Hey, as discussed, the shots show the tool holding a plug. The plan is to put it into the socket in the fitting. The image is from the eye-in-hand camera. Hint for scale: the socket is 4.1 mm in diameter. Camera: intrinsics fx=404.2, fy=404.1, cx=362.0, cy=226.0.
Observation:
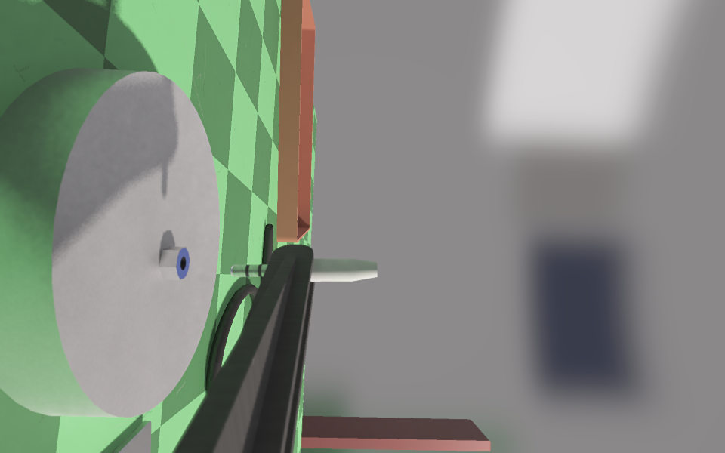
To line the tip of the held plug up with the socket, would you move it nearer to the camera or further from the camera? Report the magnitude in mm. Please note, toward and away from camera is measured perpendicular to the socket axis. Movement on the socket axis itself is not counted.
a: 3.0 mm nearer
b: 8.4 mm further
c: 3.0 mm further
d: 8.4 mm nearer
c
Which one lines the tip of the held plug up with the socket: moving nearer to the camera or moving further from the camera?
Further
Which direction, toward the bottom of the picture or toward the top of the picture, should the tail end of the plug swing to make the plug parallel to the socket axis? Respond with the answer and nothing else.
Down
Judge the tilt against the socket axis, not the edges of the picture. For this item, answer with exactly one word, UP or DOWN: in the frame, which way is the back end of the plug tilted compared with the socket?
UP
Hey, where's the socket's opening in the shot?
(183, 263)
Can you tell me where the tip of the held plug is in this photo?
(232, 270)
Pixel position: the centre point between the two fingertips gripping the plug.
(296, 259)
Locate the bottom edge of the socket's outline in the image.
(182, 270)
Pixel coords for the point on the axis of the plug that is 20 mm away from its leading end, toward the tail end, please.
(302, 270)
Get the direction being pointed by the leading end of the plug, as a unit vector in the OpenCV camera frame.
[-1.00, 0.01, -0.04]
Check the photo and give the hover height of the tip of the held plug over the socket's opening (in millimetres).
15.2
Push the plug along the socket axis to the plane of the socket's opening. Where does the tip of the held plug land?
(178, 269)
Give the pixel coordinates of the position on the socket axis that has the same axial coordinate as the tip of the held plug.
(235, 265)
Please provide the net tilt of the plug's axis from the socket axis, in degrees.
2
